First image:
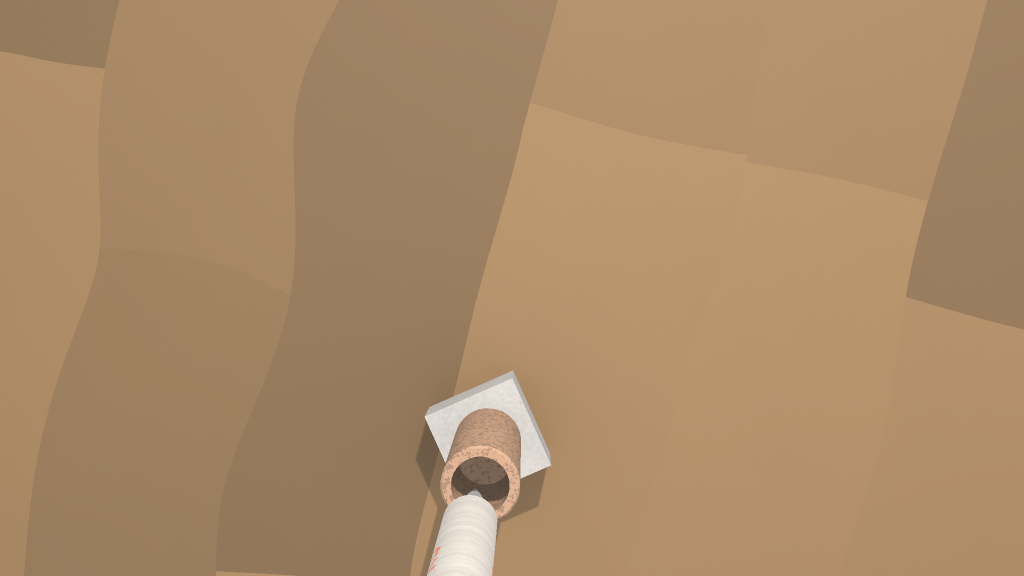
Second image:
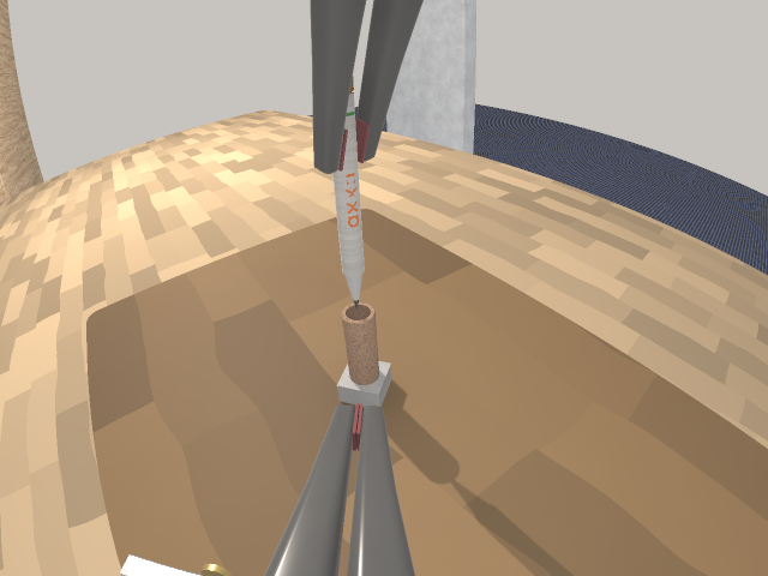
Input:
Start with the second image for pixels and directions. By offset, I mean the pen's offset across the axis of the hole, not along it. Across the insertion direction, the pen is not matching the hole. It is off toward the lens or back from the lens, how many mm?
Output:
Toward the lens, 1 mm.
